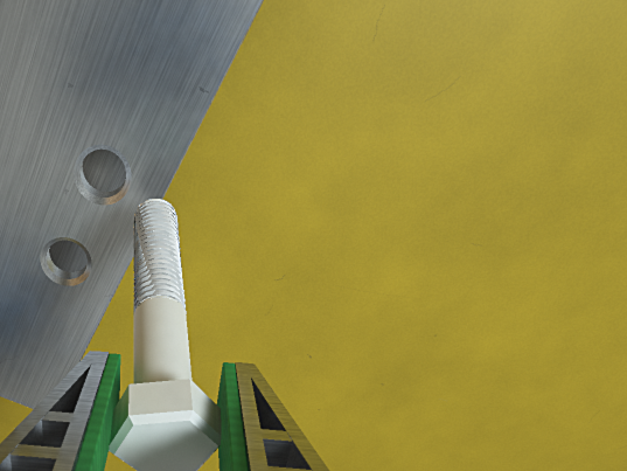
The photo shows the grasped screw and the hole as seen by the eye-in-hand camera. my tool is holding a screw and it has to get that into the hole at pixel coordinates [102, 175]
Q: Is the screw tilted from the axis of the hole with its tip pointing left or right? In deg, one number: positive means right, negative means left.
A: -5
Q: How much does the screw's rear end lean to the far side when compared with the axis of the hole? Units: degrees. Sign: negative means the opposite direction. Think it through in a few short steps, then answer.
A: If it were straight, the screw would be seen about 21° from end-on
It's seen about 31° from end-on
Its rear end leans 31 - 21 = 10° to the far side, so its tip points to the near side
Answer: 10
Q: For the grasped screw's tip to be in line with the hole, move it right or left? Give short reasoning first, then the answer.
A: Tip at (155, 217), hole at (102, 175)
Gap along the axis ≈ 14.2 mm
Pushed straight in, it lands at (156, 199)
Its miss has a component of 58.0 px right
Scale that way ≈ 3.47 px/mm
Offset = 58.0 / 3.47 = 16.7 mm
Answer: left
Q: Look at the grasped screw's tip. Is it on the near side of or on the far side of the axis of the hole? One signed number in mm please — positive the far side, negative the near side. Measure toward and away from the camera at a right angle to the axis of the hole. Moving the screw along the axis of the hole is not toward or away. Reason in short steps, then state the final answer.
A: Tip at (155, 217), hole at (102, 175)
Gap along the axis ≈ 14.2 mm
Pushed straight in, it lands at (156, 199)
Its miss has a component of 10.2 px to the far side
Scale that way ≈ 3.53 px/mm
Offset = 10.2 / 3.53 = 2.9 mm
Answer: 2.9
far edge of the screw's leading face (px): (150, 235)
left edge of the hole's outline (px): (79, 170)
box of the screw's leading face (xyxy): [134, 197, 176, 236]
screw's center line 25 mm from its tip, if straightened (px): (152, 257)
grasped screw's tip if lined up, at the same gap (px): (96, 192)
